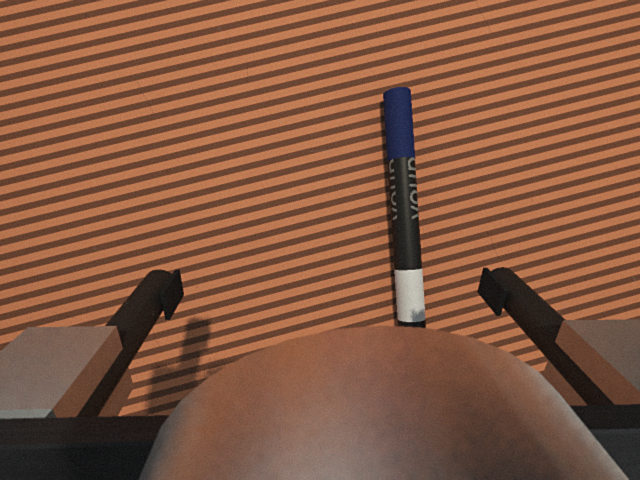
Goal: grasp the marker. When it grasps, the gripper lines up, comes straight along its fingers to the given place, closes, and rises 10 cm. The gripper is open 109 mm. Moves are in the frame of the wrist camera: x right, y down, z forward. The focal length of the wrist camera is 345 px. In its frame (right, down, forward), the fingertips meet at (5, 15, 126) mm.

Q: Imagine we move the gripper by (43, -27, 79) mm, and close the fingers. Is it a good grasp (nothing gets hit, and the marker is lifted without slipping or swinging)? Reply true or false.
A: true
